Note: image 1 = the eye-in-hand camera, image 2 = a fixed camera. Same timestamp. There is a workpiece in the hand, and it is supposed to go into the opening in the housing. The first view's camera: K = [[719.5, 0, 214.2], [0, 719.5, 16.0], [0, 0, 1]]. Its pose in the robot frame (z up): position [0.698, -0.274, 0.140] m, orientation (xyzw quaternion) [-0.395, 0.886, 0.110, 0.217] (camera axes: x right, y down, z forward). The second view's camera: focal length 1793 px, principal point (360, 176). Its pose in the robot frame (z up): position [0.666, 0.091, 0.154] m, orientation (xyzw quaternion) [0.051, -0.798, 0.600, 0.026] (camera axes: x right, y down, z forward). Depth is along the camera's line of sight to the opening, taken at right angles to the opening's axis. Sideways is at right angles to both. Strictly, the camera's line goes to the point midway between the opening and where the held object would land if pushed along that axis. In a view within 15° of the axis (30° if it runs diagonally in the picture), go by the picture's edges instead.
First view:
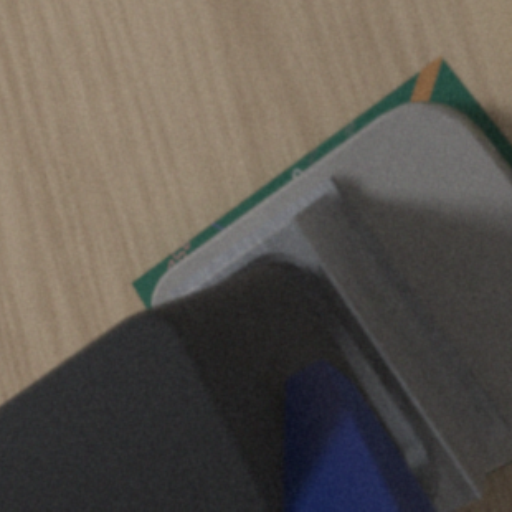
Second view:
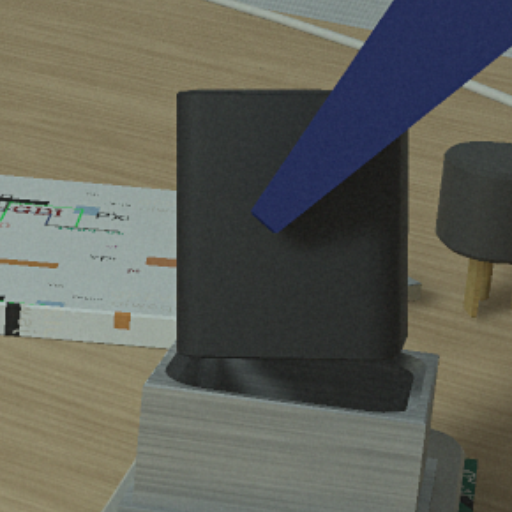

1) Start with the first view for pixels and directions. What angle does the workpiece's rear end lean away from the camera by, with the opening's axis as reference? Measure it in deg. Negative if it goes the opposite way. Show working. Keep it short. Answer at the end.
If it were straight, the workpiece would be seen about 33° from end-on
It's seen about 24° from end-on
Its rear end leans 33 - 24 = 9° toward the camera, so its leading end points away from the camera
=> -9

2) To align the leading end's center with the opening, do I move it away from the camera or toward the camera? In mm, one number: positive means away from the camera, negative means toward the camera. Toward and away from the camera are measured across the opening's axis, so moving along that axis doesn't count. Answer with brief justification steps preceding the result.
The first view: leading end at (272, 412), opening at (284, 408)
The second view: leading end at (295, 345), opening at (299, 367)
Let g be the gap along the axis, d the offset away from the first view's camera, and s the offset to the right in the first view
s ≈ -1.1 mm
In the first view it looks 1.7 mm out along the axis: 0.54 g + 0.84 d + 0.01 s = 1.7
In the second view it looks 3.7 mm out along the axis: 0.95 g - 0.3 d + 0.07 s = 3.7
Solving: g = 3.8 mm, d = -0.4 mm
=> 0.4

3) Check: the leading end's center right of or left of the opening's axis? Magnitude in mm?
left, 1.1 mm

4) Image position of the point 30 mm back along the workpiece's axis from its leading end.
(194, 487)

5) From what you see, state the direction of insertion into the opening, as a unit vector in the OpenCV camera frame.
[0.42, 0.03, 0.91]

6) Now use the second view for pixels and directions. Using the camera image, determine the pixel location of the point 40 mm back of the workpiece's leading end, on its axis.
(295, 114)

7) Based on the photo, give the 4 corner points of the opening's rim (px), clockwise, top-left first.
(205, 327), (417, 356), (404, 412), (170, 379)

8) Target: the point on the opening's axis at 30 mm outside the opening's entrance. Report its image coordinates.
(317, 199)

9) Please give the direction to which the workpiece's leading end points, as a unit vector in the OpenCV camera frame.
[0.00, 1.00, 0.07]

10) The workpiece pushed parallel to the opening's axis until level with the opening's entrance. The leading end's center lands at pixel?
(293, 366)

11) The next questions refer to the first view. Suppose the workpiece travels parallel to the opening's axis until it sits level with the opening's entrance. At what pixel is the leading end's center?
(281, 401)
